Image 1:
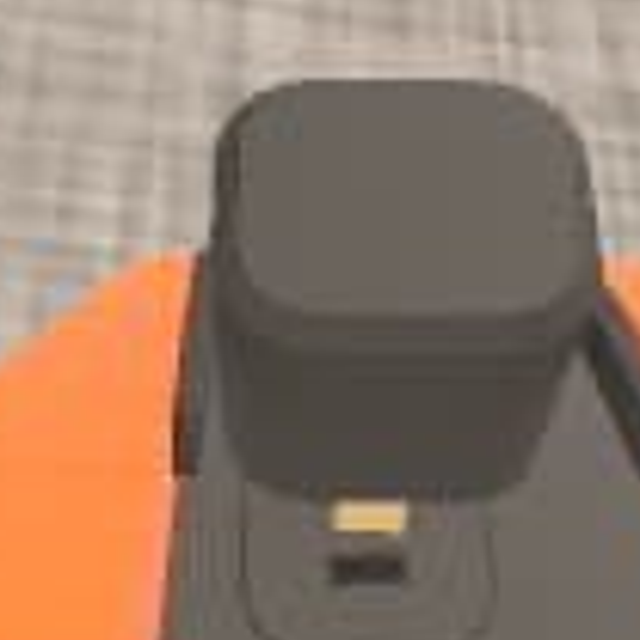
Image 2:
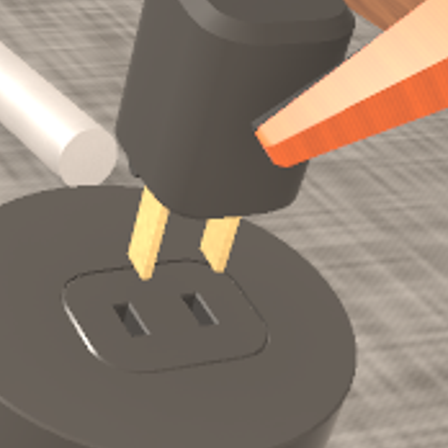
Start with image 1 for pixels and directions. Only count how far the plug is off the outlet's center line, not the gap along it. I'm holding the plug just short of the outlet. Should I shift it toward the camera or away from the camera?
I should shift it toward the camera.
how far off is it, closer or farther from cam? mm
farther, 0.8 mm
